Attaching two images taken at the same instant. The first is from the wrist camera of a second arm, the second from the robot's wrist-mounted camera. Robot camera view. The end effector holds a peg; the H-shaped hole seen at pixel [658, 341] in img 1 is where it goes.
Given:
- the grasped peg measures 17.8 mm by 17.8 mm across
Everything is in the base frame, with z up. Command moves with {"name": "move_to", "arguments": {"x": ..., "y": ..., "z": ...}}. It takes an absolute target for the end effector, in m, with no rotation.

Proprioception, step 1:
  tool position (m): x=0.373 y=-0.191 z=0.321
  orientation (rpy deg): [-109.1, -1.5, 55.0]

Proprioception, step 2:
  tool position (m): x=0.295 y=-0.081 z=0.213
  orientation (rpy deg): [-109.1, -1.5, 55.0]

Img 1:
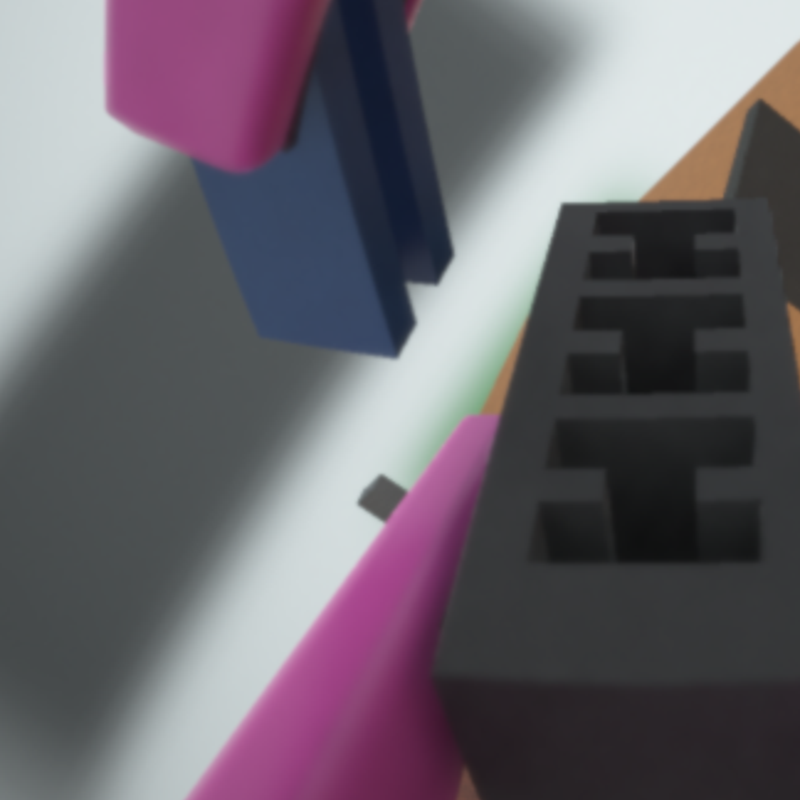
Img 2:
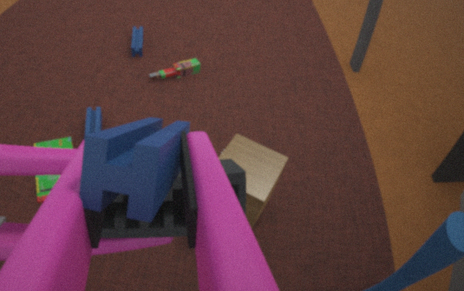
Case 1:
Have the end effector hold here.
{"name": "move_to", "arguments": {"x": 0.295, "y": -0.081, "z": 0.213}}
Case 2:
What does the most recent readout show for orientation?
[-109.1, -1.5, 55.0]
